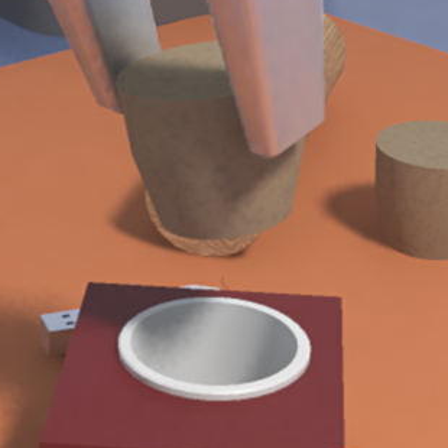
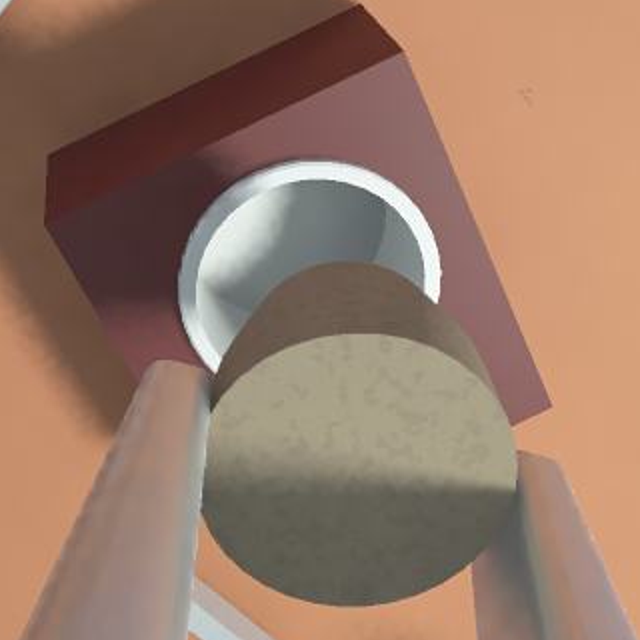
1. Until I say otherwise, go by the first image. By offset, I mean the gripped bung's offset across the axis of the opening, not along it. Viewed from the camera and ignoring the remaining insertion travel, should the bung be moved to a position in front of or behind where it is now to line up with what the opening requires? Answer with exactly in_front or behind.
in_front
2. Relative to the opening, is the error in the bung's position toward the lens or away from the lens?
Away from the lens
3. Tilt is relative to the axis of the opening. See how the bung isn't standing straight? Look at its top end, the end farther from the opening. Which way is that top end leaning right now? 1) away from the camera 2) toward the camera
1
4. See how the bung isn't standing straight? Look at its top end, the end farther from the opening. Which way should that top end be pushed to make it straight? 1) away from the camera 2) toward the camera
2
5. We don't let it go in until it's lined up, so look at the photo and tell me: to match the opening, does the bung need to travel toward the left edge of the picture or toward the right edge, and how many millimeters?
Toward the left edge, 1.2 mm
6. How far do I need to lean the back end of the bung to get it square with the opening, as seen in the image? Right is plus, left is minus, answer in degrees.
8°
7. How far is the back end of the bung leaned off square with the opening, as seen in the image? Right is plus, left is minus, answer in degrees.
-8°
